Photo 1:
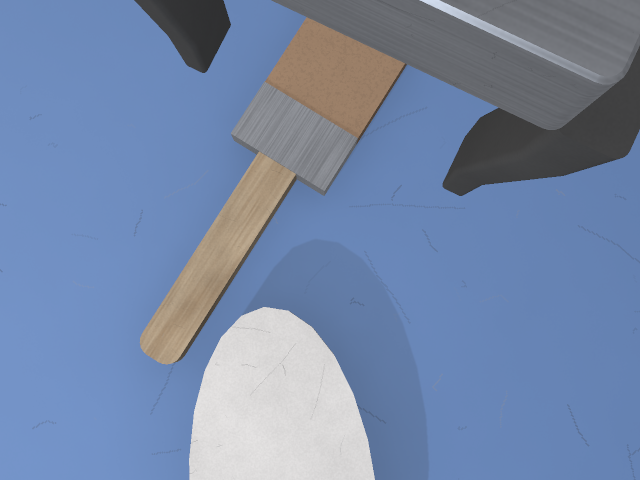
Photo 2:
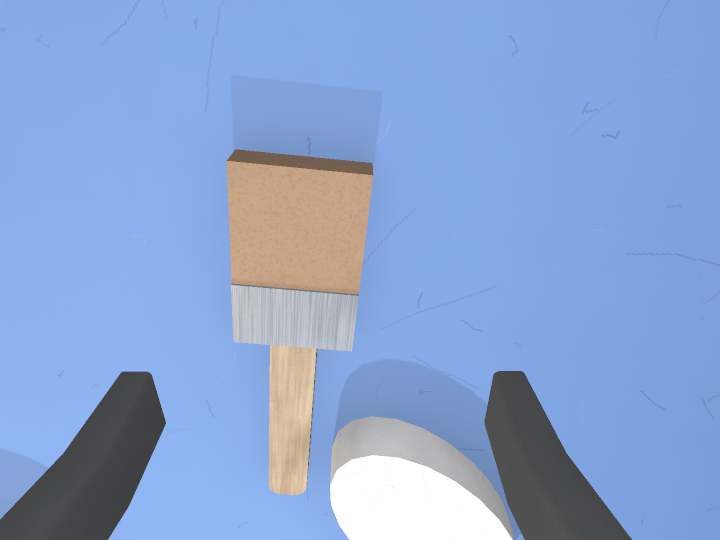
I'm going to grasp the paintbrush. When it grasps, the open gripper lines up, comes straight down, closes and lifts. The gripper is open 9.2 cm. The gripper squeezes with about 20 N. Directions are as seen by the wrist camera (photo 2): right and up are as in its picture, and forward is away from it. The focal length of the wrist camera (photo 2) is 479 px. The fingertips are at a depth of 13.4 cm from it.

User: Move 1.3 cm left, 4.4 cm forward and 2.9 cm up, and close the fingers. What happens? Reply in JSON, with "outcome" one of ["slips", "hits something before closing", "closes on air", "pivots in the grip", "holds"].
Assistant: {"outcome": "holds"}
